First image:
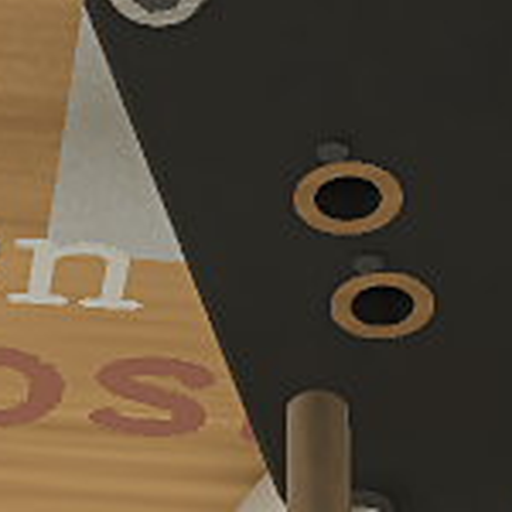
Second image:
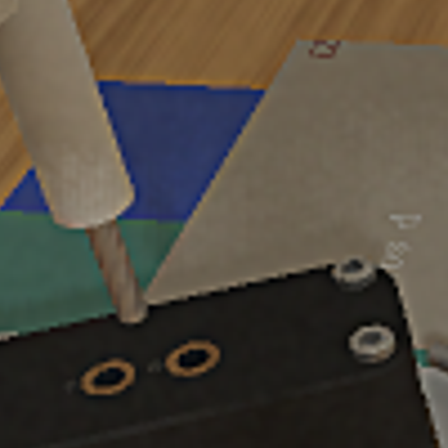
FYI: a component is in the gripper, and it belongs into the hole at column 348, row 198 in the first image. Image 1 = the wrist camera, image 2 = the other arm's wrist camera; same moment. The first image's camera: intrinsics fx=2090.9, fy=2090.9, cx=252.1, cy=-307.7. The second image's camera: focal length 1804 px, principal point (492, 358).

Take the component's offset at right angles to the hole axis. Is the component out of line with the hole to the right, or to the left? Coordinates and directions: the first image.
left
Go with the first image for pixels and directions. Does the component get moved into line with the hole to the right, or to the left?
right
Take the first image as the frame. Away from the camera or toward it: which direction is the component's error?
Away from the camera.
